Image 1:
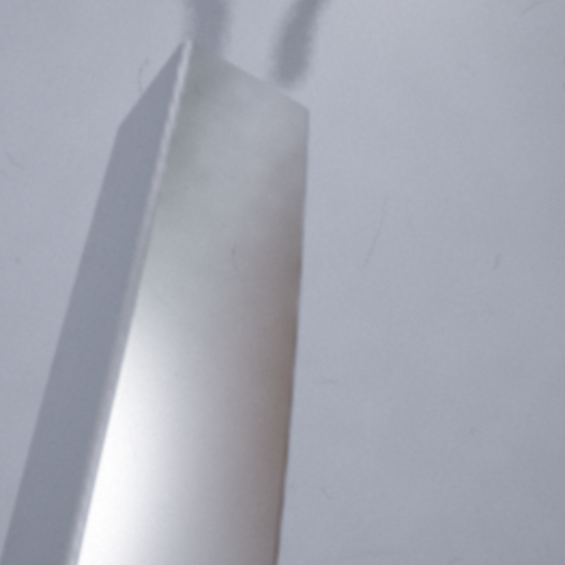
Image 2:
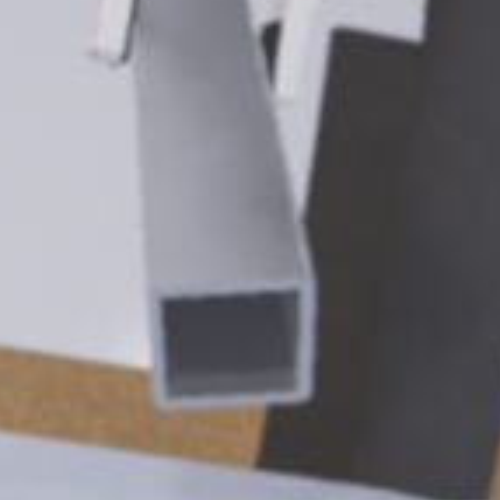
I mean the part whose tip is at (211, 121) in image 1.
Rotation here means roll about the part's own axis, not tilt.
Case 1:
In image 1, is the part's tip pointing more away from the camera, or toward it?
away

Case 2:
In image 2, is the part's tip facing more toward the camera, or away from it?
toward

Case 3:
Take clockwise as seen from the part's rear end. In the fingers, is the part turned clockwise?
yes
